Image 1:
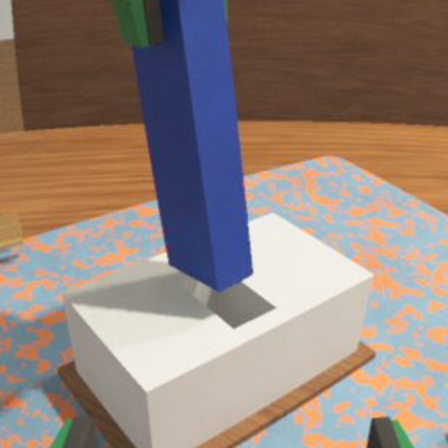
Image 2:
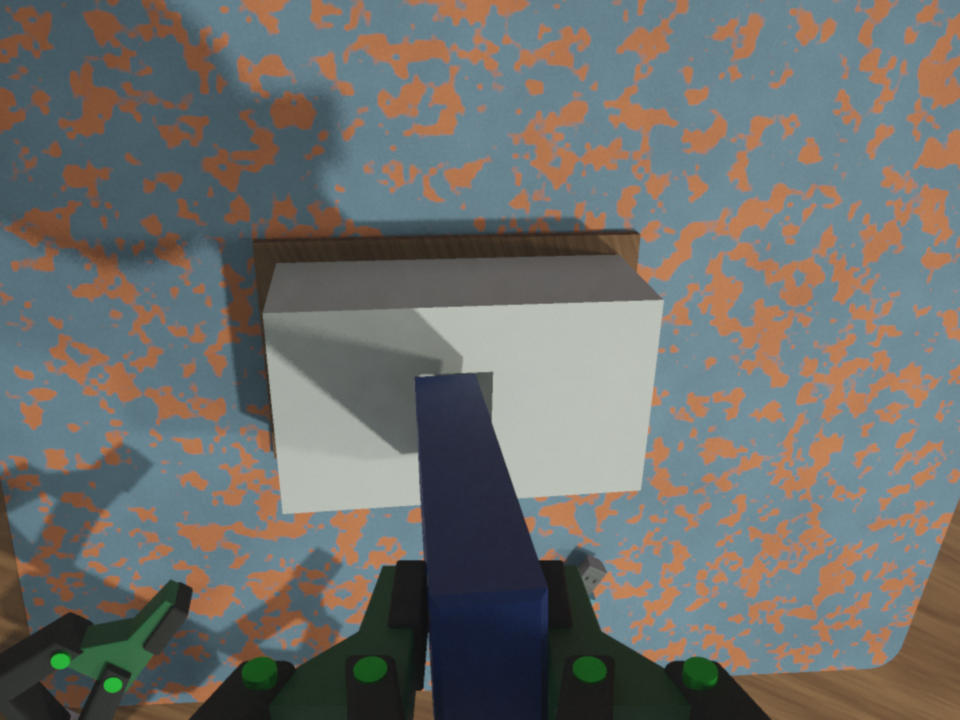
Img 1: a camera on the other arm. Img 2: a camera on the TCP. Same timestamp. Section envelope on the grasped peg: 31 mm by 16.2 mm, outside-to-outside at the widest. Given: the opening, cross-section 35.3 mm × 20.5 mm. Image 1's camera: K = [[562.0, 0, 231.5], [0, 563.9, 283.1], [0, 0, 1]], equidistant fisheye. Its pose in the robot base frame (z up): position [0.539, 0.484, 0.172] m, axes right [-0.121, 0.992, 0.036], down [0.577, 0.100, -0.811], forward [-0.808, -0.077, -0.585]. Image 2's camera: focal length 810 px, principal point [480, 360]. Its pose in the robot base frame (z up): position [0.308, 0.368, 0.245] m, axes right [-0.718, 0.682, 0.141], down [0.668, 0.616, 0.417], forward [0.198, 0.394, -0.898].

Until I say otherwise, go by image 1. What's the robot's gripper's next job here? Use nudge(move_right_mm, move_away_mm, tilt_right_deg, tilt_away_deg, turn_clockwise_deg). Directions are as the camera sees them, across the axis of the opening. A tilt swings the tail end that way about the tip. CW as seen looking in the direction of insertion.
nudge(6.0, -1.8, 8, -6, 1)

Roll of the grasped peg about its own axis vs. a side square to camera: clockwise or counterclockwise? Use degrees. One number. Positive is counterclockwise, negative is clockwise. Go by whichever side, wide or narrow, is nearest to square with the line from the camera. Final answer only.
+33

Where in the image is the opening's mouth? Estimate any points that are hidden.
[225, 294]

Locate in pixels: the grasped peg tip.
[210, 272]

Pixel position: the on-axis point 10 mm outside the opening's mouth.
[226, 272]

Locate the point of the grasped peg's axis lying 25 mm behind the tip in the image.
[200, 209]

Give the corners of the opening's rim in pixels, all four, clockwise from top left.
[176, 281], [218, 263], [277, 308], [233, 329]

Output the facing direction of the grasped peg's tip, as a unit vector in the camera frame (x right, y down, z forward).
[0.11, 0.87, 0.49]

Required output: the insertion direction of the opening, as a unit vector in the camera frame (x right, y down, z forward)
[-0.04, 0.81, 0.58]

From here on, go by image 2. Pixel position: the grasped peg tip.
[446, 428]

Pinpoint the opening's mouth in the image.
[456, 429]

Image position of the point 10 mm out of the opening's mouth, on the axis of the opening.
[460, 447]

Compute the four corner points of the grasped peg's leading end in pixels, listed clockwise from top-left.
[419, 379], [470, 377], [473, 476], [423, 479]

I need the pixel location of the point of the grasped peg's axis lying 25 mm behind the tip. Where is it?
[452, 463]

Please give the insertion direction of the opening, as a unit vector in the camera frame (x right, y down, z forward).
[-0.14, -0.42, 0.90]

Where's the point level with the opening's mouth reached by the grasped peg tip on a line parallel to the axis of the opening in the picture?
[443, 413]

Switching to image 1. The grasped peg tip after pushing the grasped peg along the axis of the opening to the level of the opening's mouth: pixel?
[209, 291]

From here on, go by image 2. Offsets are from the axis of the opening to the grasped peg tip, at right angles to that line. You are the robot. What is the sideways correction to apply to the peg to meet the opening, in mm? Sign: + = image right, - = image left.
+2.5 mm

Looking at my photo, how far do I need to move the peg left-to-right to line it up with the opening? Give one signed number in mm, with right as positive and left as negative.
+2.5 mm
